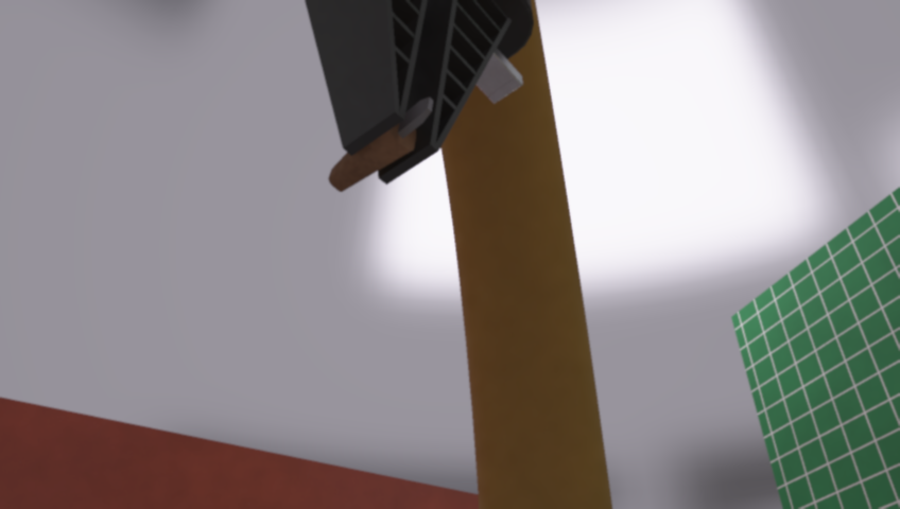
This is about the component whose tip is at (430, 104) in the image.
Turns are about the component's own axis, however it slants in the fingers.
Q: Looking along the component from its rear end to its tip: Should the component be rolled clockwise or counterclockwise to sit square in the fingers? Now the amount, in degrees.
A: 9.2 degrees clockwise
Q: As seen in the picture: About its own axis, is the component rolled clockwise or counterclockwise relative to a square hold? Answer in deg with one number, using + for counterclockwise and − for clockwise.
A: -9.2
